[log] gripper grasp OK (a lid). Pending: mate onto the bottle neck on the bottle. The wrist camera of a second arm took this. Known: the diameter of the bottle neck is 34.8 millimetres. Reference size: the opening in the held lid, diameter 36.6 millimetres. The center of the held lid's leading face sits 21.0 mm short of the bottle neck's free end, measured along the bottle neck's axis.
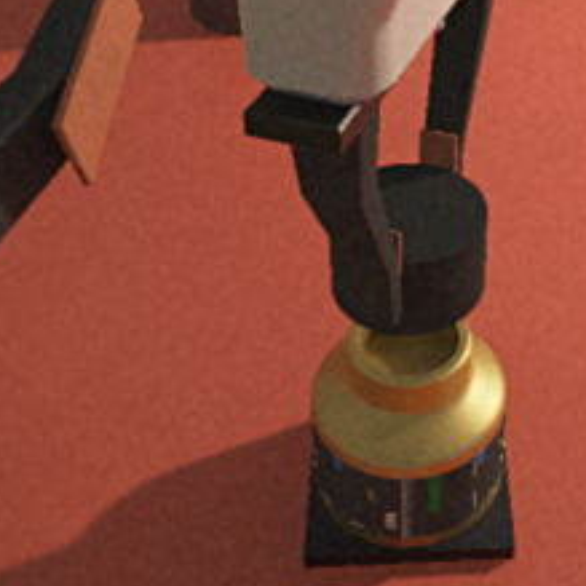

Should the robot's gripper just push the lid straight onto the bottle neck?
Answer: Yes. It's lined up and straight, so guide it straight on.
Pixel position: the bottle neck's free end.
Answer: x=409, y=337
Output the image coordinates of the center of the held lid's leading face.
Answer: x=408, y=280
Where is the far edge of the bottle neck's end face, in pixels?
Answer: x=408, y=295
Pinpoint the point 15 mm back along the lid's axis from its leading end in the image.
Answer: x=408, y=237
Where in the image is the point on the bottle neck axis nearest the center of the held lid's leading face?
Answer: x=408, y=280
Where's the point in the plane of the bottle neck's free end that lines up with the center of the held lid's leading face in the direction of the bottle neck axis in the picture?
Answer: x=408, y=337
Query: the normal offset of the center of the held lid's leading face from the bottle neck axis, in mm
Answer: 0.2
